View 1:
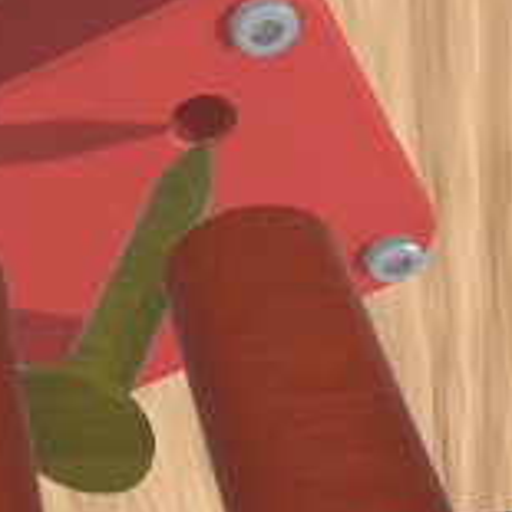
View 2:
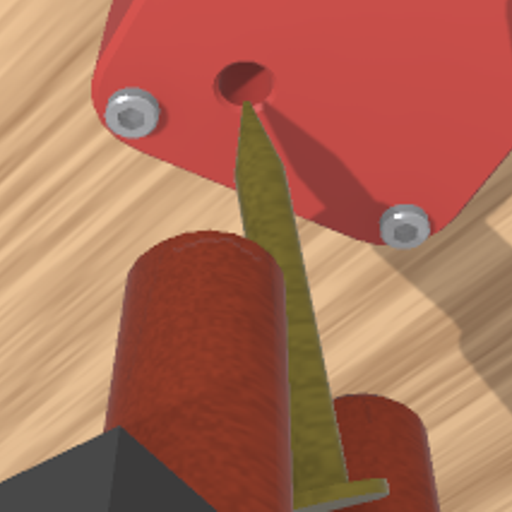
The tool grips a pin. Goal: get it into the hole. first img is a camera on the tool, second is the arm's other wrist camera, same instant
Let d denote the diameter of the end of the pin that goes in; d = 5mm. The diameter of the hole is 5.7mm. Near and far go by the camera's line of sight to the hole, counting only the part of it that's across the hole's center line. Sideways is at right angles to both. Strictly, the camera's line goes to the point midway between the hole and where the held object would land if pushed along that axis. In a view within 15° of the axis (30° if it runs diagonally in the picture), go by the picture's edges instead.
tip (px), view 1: (205, 140)
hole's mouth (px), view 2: (245, 87)
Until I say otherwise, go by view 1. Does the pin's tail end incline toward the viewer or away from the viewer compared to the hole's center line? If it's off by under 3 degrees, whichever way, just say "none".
toward
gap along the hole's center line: 2.3 mm
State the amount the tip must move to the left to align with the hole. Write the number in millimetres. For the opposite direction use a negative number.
-0.1
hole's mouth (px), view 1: (201, 122)
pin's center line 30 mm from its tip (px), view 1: (100, 371)
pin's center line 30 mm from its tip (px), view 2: (307, 424)
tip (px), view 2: (246, 102)
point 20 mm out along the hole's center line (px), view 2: (243, 228)
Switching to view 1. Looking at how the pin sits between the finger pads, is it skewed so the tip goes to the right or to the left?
right
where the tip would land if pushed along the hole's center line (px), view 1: (199, 123)
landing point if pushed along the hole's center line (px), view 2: (246, 88)
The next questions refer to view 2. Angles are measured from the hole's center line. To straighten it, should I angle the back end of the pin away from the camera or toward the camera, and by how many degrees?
Toward the camera, 27 degrees
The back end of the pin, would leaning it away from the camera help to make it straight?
No
